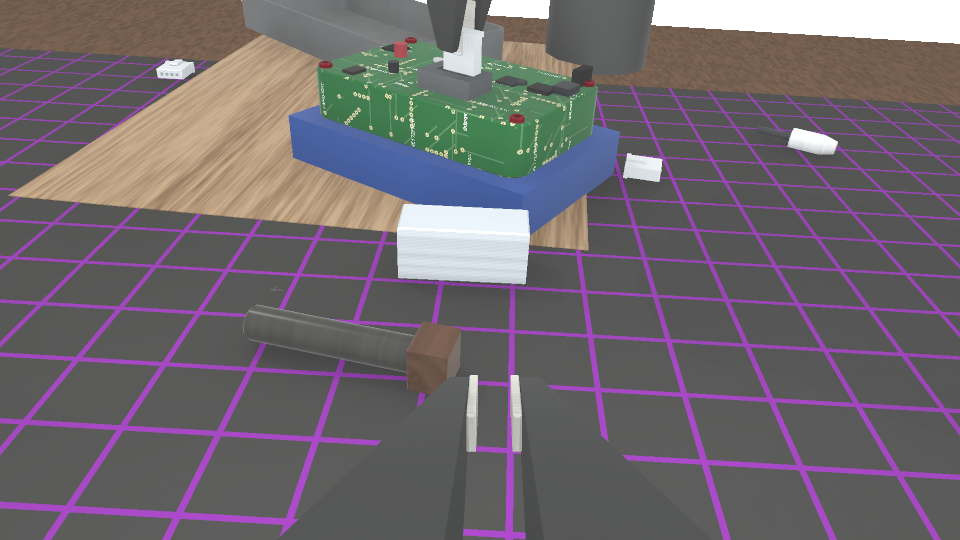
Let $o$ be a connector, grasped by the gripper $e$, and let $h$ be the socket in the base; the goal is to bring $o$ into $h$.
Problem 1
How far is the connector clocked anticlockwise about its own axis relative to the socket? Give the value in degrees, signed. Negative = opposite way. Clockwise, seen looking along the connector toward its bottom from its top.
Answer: 1

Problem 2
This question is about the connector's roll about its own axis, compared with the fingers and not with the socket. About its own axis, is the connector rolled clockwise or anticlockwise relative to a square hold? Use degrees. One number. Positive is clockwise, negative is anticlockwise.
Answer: -1

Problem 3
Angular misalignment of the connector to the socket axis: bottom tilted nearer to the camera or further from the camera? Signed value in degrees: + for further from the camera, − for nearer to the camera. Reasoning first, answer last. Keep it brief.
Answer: If it were straight, the connector would be seen about 73° from end-on
It's seen about 71° from end-on
Its top leans 73 - 71 = 2° nearer to the camera, so its bottom points further from the camera
Answer: 2

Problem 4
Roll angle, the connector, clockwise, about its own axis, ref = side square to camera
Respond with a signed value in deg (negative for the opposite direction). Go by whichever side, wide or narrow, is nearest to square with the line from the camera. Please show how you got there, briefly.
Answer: Across its bottom, its midline runs from [447, 67] to [477, 75]
Square to the camera, that would run from [444, 71] to [480, 71]
So it's rolled about 35° clockwise
Answer: 35

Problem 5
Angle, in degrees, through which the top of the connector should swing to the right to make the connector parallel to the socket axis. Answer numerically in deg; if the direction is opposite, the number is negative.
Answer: 1

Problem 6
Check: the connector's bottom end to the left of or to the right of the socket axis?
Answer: Right

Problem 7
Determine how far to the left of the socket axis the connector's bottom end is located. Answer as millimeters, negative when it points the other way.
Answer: -3.0
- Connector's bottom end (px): [462, 71]
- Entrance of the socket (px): [454, 70]
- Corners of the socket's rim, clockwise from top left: [435, 68], [444, 65], [474, 73], [465, 76]
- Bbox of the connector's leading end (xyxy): [443, 66, 481, 77]
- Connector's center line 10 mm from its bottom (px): [462, 47]
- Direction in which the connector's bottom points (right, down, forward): [-0.03, 0.83, 0.56]

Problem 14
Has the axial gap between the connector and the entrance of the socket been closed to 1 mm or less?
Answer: Yes
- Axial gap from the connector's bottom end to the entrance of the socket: 0.3 mm
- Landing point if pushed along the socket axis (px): [462, 72]
